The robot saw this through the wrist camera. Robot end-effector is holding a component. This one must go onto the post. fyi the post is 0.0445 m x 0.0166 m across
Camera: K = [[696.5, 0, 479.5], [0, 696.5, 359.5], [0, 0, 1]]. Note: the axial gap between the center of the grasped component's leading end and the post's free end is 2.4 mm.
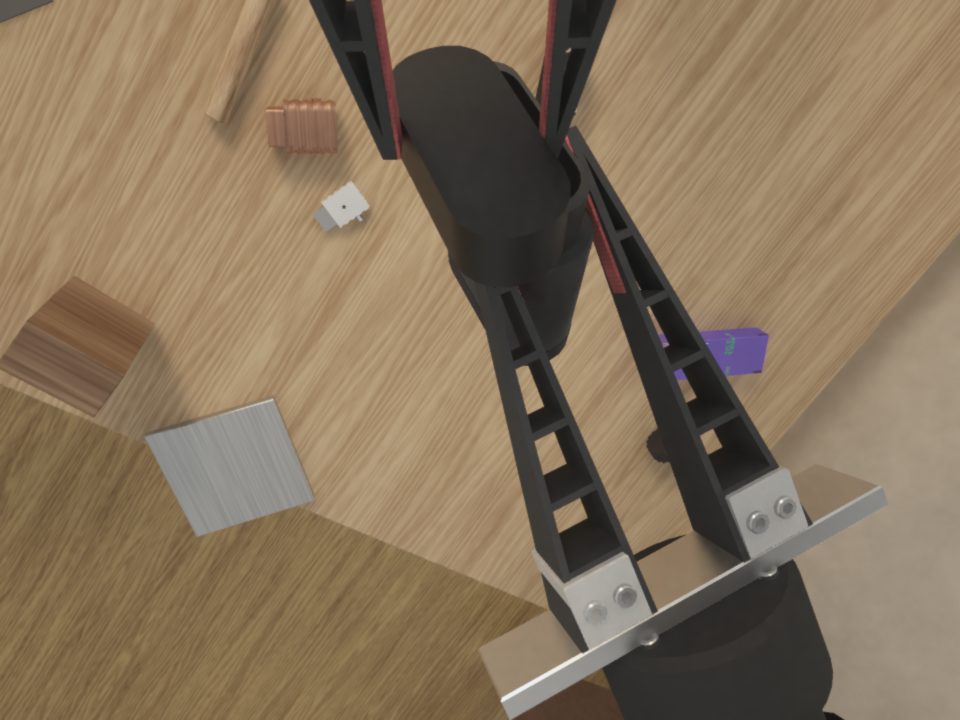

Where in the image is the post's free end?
(517, 134)
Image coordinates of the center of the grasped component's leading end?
(476, 189)
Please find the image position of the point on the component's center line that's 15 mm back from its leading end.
(474, 133)
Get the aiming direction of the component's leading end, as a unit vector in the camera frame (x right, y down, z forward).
[0.02, 0.47, 0.88]
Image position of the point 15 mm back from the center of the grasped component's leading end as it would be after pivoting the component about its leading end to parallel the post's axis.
(475, 139)
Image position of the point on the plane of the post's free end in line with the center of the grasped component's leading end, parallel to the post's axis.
(476, 196)
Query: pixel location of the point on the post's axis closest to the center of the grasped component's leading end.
(517, 127)
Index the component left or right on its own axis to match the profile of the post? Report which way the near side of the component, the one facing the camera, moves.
right
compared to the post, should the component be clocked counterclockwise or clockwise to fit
counterclockwise
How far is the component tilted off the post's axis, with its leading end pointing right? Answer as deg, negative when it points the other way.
1
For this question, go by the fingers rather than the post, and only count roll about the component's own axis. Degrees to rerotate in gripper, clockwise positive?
+23°
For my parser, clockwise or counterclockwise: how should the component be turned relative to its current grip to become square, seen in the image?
clockwise
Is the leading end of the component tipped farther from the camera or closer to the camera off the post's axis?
closer
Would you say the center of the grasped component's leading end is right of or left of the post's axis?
left
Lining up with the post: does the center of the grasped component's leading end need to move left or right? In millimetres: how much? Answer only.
right, 8.3 mm
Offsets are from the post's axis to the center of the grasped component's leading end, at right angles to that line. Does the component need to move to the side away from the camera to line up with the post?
Yes
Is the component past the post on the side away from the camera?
No
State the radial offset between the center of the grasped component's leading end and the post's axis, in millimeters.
18.2 mm
